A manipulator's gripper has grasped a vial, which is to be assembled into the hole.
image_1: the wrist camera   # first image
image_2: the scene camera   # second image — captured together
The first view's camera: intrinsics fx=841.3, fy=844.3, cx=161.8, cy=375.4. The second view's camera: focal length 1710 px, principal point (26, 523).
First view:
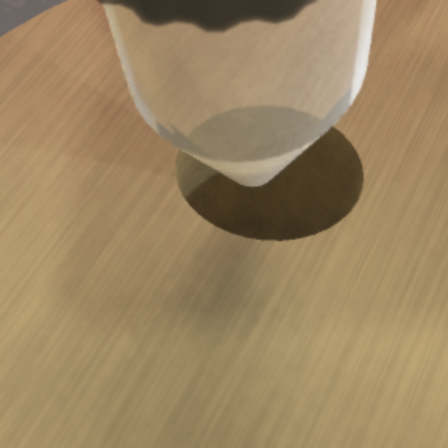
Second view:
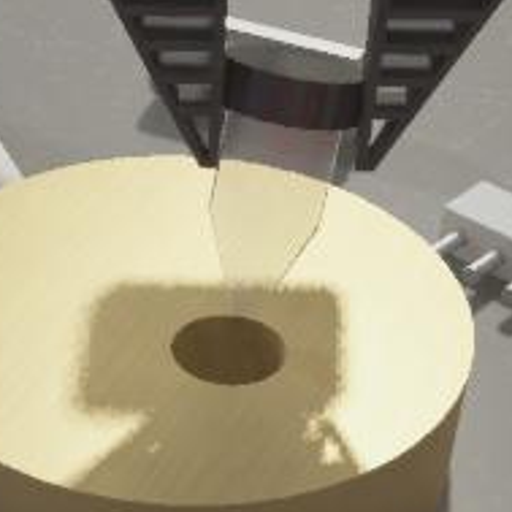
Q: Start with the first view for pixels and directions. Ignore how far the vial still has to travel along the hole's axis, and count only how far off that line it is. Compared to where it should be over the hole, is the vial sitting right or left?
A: left
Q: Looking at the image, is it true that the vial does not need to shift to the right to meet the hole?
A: No
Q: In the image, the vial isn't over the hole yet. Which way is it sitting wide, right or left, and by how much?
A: Left, 2 mm
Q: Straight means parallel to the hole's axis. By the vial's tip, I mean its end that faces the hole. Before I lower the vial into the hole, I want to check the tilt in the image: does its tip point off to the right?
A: Yes
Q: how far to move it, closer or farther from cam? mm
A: farther, 6 mm
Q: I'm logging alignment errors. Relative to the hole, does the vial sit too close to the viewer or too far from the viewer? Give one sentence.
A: It sits too close to the viewer.
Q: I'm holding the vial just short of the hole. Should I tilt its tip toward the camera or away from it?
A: Toward the camera.
